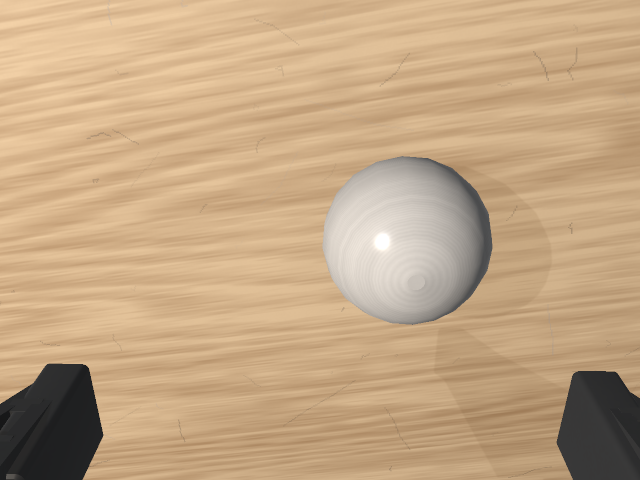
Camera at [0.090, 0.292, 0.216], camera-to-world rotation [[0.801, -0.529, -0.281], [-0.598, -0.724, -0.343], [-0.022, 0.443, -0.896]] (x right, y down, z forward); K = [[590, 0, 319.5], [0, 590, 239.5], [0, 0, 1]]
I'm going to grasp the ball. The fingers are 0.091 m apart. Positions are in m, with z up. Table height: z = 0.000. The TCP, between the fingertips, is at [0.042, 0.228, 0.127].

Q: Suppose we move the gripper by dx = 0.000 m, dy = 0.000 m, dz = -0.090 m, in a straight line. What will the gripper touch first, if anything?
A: The ball
